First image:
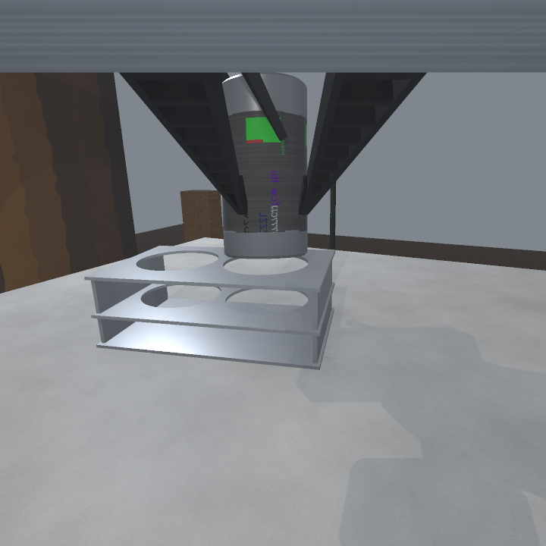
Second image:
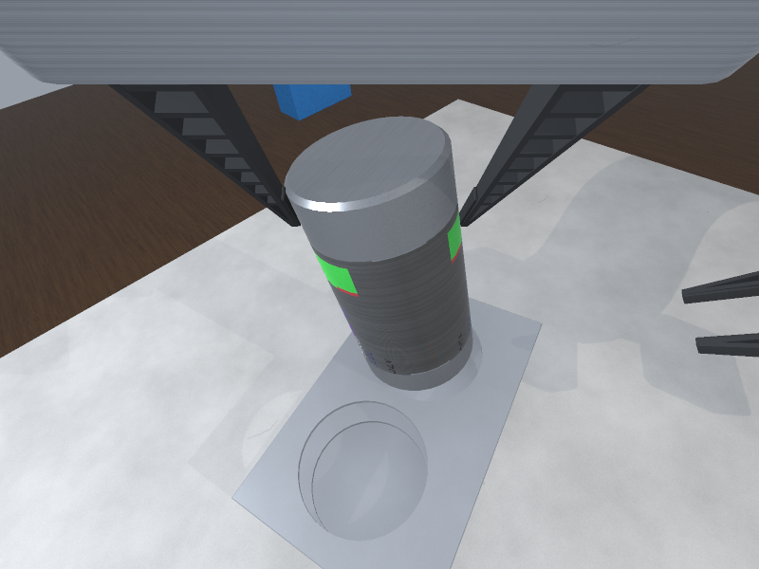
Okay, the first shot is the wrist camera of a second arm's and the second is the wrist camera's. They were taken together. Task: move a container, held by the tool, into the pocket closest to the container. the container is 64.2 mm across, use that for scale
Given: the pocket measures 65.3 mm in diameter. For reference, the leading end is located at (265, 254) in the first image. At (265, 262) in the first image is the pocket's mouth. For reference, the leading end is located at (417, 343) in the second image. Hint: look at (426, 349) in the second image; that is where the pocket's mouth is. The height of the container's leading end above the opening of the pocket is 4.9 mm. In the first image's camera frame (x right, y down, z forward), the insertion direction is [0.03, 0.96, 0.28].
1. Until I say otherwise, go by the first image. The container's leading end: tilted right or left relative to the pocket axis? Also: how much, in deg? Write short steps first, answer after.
Leading end at (265, 254)
50 mm back along its center line: (264, 189)
If it were straight, that would be at (263, 189)
The difference has a component of 1.2 px right
At about 1.34 px/mm, that's 1.2 / 1.34 = 0.9 mm
Its top leans asin(0.9 / 50) = 1° that way, so its leading end points left
=> 1 degree left
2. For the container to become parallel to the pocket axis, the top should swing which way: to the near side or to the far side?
near side
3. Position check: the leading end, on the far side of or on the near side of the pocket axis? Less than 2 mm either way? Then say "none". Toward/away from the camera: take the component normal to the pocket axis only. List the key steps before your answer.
The first image: leading end at (265, 254), pocket at (265, 262)
The second image: leading end at (417, 343), pocket at (426, 349)
Let g be the gap along the axis, d the offset away from the first image's camera, and s the offset to the right in the first image
s ≈ 0.4 mm
In the first image it looks 6.0 mm out along the axis: 0.97 g + 0.26 d = 6.0
In the second image it looks -5.1 mm across the axis (right is positive): -0.98 d + 0.19 s = -5.1
Solving: g = 4.8 mm, d = 5.3 mm
=> far side
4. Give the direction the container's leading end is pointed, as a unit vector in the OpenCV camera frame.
[0.02, 0.99, 0.14]
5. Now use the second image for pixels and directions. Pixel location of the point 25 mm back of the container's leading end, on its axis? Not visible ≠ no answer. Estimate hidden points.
(410, 317)
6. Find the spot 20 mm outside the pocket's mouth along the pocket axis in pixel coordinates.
(426, 330)
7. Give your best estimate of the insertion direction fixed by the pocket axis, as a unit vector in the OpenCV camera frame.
[0.10, 0.65, 0.75]
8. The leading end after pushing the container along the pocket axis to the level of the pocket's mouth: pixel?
(418, 347)
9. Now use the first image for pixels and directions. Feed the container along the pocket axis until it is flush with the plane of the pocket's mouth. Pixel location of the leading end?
(266, 260)
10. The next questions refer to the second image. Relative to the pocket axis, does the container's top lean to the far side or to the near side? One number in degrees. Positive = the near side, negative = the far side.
-3
